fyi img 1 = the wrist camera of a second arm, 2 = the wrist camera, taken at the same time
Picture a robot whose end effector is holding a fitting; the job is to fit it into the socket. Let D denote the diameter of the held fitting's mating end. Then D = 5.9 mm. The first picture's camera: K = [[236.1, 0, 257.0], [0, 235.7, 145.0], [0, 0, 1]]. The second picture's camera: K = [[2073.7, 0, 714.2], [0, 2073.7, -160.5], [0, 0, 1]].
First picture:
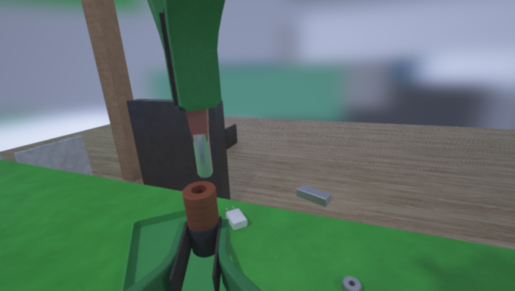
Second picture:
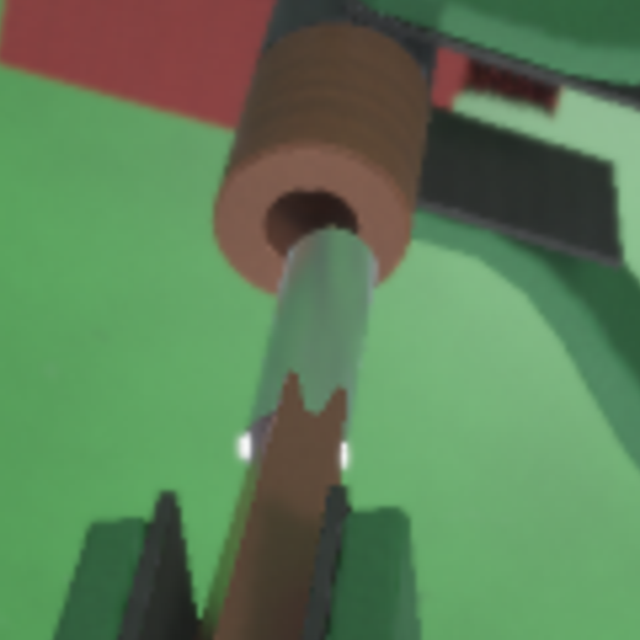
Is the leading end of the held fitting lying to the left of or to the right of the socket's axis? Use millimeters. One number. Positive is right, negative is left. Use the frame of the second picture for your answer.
1.8
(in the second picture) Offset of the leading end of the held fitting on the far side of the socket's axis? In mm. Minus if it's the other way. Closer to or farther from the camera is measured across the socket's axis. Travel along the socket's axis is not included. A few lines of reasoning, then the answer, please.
The second picture: tip at (333, 257), socket at (311, 228)
The first picture: tip at (205, 174), socket at (199, 189)
Let g be the gap along the axis, d the offset away from the second picture's camera, and s the offset to the right in the second picture
s ≈ 1.8 mm
In the second picture it looks 1.6 mm out along the axis: 0.6 g + 0.8 d - 0.01 s = 1.6
In the first picture it looks 5.1 mm out along the axis: 0.85 g + 0.03 d - 0.52 s = 5.1
Solving: g = 7.2 mm, d = -3.4 mm
Final answer: -3.4
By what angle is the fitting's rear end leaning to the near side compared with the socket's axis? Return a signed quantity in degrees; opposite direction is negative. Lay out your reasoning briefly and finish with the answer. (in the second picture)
Tip at (333, 257)
30 mm back along its center line: (262, 610)
If it were straight, that would be at (262, 610)
The difference has a component of 0.0 px to the near side
At about 14.34 px/mm, that's 0.0 / 14.34 = 0.0 mm
Its rear end leans asin(0.0 / 30) = 0° that way
Final answer: 0
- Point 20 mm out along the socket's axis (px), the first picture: (192, 144)
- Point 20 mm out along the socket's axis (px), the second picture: (266, 427)
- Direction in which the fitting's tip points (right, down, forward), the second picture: [-0.04, -0.43, 0.90]
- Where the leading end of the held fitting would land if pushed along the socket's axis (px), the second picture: (346, 192)
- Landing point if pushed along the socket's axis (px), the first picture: (207, 190)
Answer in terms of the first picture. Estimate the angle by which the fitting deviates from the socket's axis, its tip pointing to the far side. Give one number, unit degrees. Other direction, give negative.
0
